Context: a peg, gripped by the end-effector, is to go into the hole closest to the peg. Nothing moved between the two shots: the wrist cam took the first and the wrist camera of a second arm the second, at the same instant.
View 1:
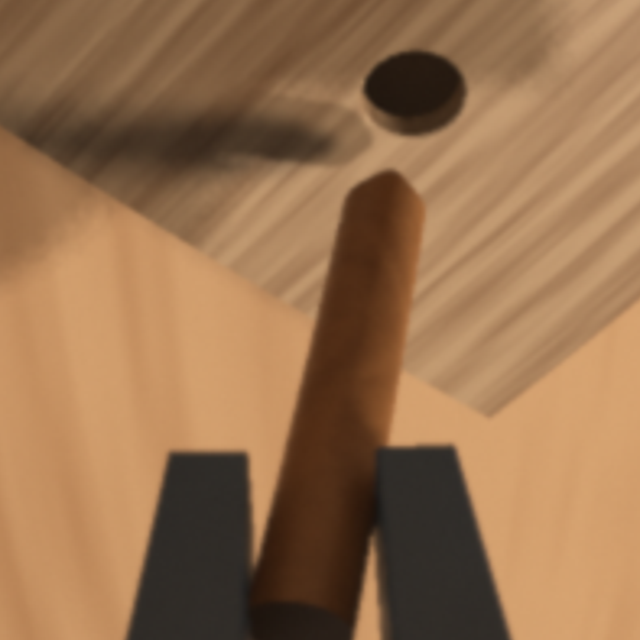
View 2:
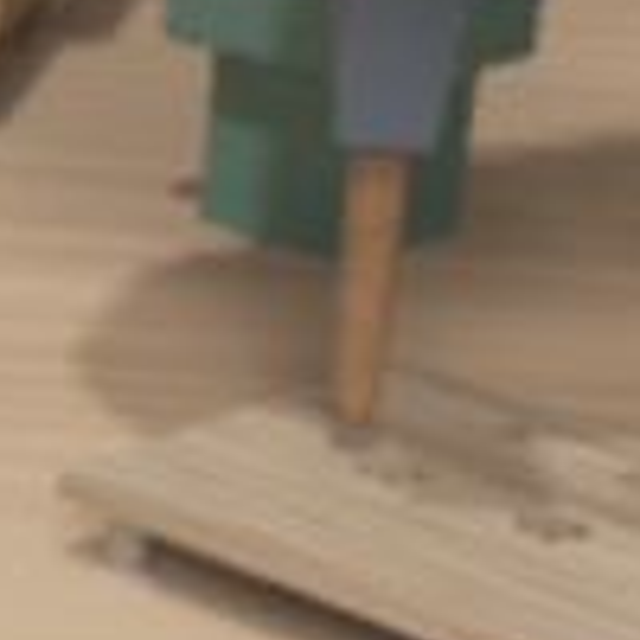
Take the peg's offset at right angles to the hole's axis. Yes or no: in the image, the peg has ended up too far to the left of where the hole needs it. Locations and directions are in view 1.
Yes

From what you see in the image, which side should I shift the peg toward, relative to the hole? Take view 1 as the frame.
The right

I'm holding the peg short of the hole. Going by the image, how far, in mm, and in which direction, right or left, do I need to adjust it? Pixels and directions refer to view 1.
2.3 mm, right

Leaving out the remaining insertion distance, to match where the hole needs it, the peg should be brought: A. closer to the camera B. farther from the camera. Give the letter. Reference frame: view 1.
A

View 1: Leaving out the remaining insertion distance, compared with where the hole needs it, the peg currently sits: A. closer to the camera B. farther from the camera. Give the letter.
B

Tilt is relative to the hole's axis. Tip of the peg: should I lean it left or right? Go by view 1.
Left.

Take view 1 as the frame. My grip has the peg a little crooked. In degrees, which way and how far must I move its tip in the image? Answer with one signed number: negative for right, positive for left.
10°

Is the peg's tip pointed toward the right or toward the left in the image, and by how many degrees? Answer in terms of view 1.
Toward the right, 10°
